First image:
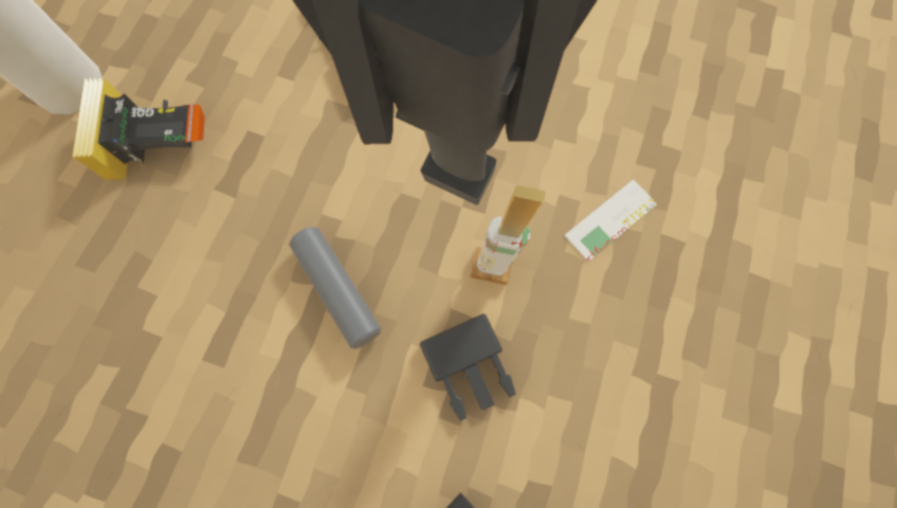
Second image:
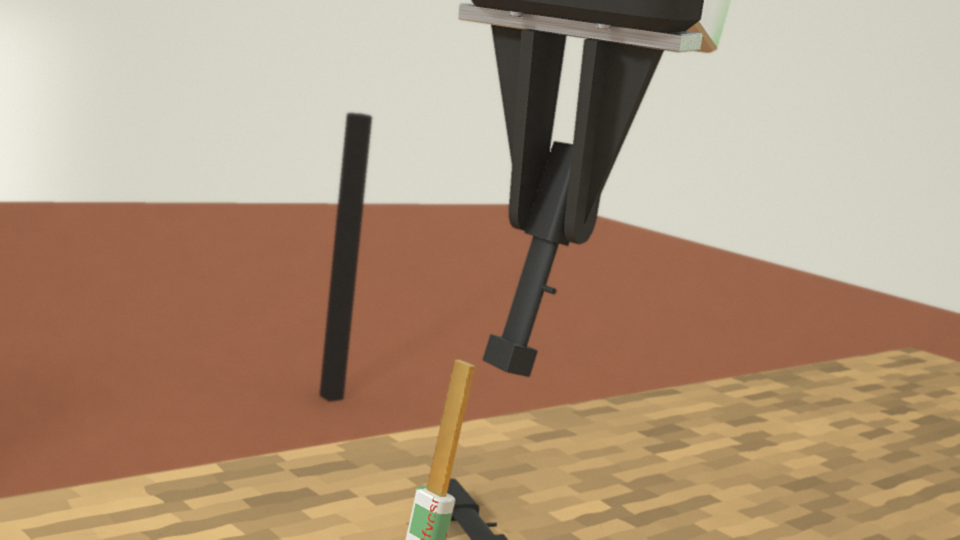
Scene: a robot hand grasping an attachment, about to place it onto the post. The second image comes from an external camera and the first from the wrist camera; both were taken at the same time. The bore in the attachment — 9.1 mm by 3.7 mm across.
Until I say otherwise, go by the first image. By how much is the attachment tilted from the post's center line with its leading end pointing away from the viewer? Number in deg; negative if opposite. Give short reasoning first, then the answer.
If it were straight, the attachment would be seen about 18° from end-on
It's seen about 13° from end-on
Its back end leans 18 - 13 = 5° toward the viewer, so its leading end points away from the viewer
So: 5

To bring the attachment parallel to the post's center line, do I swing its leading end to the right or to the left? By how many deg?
Left, 1°

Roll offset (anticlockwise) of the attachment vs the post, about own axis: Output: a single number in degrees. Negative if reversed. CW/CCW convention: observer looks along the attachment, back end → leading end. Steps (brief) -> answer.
Across its leading end, its midline runs from [432, 161] to [487, 187]
Matched to the post, that would run from [429, 168] to [489, 180]
So it's rolled about 14° clockwise
So: -14

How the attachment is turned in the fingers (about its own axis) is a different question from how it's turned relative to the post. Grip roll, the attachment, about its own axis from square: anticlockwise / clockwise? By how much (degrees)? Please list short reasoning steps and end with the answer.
Across its leading end, its midline runs from [432, 161] to [487, 187]
Square in the fingers, that would run from [429, 175] to [490, 173]
So it's rolled about 27° clockwise
So: Clockwise, 27°

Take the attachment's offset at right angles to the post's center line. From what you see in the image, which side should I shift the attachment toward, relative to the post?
The right

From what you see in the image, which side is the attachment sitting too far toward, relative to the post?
The left
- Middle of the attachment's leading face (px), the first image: [459, 174]
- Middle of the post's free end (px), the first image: [529, 193]
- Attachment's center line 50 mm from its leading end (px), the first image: [451, 112]
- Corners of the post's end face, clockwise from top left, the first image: [515, 184], [546, 191], [543, 202], [513, 196]
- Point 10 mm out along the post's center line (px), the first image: [535, 183]
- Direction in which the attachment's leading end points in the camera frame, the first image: [0.05, 0.07, 1.00]
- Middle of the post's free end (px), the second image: [464, 363]
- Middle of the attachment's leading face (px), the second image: [505, 368]
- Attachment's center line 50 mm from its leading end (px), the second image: [545, 242]
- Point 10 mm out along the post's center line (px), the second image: [470, 338]
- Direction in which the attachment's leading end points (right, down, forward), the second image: [-0.30, 0.95, 0.03]
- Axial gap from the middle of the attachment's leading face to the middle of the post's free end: 3.8 mm
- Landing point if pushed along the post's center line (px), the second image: [503, 378]
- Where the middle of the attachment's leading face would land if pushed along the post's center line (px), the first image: [459, 178]

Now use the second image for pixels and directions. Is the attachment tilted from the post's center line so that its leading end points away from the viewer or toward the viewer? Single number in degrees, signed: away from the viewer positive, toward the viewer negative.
-4

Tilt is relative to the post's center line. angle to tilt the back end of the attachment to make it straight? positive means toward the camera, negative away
+4°

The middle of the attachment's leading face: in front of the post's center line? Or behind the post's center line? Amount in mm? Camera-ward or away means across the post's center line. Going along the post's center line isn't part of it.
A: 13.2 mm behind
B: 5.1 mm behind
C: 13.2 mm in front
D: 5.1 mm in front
C
